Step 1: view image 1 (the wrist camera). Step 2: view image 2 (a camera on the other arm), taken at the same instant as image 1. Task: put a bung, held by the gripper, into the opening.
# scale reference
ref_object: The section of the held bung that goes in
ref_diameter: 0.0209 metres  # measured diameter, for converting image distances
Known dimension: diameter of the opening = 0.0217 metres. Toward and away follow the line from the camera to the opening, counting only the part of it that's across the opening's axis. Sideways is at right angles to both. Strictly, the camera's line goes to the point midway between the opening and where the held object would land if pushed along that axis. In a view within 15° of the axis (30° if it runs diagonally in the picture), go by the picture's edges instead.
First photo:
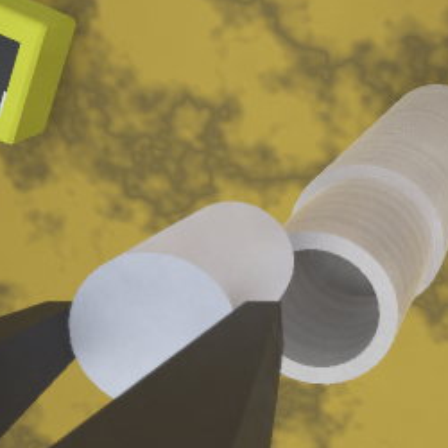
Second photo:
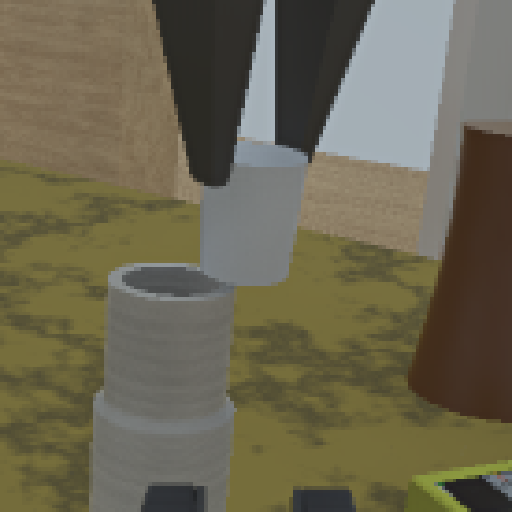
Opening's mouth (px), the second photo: (172, 280)
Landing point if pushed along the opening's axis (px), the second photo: (242, 283)
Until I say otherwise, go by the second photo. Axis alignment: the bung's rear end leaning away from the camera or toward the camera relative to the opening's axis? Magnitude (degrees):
4 degrees toward
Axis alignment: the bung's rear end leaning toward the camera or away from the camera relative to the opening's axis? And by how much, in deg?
4 degrees toward
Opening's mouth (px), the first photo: (316, 309)
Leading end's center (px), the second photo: (244, 270)
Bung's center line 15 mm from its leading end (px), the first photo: (192, 297)
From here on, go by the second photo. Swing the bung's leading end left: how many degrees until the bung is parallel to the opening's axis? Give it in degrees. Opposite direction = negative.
0
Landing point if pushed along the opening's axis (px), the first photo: (243, 250)
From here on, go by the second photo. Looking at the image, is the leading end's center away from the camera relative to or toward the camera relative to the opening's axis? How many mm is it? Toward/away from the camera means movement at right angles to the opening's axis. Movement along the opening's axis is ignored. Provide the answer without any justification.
1.8 mm away
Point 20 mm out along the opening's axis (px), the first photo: (267, 377)
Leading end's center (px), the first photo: (234, 258)
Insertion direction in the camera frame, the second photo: [-0.07, 0.94, 0.33]
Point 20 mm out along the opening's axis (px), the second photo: (177, 190)
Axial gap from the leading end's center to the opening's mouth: 3.1 mm
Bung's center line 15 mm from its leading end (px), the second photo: (250, 203)
